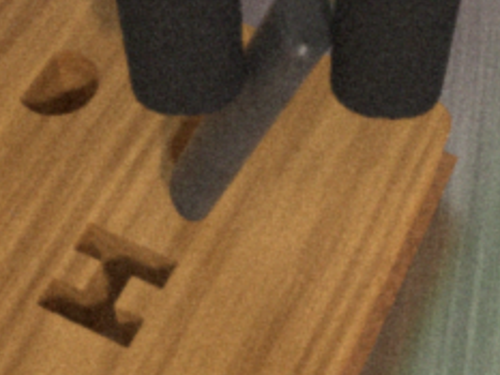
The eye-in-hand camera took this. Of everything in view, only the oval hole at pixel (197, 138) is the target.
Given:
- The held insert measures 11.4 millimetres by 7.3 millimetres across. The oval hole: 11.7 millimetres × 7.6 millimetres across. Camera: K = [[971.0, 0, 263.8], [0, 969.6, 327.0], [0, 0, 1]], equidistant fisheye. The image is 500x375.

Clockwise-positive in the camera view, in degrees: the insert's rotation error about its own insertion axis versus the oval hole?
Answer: -24°
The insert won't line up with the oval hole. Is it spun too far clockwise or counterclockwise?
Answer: It's spun 24° too far counterclockwise.
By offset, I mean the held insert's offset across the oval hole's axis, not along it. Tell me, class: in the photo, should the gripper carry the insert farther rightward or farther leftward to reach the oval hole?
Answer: It should carry it farther rightward.
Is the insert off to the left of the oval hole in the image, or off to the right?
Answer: It's off to the left.
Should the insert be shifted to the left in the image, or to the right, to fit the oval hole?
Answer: It should be shifted to the right.
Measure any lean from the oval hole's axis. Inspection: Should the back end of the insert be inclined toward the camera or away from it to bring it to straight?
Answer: The back end should be inclined 5° away from the camera.
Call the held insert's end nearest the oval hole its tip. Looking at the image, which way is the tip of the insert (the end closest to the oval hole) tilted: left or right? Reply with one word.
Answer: left
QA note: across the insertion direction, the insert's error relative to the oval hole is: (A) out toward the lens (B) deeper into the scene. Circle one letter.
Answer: A
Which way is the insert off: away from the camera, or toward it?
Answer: toward
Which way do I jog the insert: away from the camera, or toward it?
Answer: away
